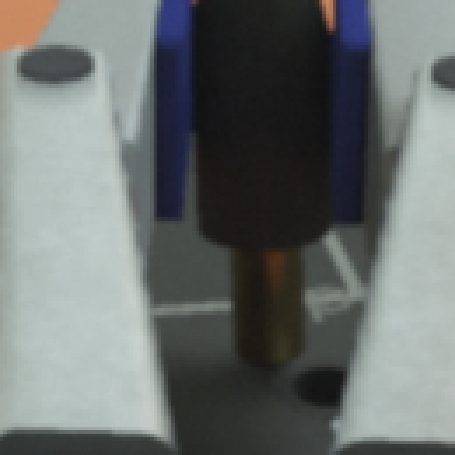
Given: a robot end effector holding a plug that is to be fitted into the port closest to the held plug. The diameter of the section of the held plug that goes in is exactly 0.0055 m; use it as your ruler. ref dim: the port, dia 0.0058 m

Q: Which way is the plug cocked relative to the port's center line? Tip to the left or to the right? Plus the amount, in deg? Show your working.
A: Tip at [269, 357]
20 mm back along its center line: [261, 109]
If it were straight, that would be at [275, 115]
The difference has a component of 14.2 px to the left
At about 13.86 px/mm, that's 14.2 / 13.86 = 1.0 mm
Its upper end leans asin(1.0 / 20) = 3° that way, so its tip points to the right
=> 3 degrees right
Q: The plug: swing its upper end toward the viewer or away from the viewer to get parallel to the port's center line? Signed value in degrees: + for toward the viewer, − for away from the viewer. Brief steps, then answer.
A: If it were straight, the plug would be seen about 59° from end-on
It's seen about 62° from end-on
Its upper end leans 62 - 59 = 3° away from the viewer, so its tip points toward the viewer
=> 3
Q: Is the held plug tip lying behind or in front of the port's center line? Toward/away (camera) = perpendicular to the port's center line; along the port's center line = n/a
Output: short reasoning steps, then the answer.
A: Tip at [269, 357], port at [328, 388]
Gap along the axis ≈ 1.4 mm
Pushed straight in, it lands at [269, 372]
Its miss has a component of 12.5 px away from the viewer
Scale that way ≈ 7.02 px/mm
Offset = 12.5 / 7.02 = 1.8 mm
=> behind
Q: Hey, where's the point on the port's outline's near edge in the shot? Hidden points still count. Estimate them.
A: [328, 408]
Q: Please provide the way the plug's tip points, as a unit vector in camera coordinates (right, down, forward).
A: [0.05, 0.95, 0.31]
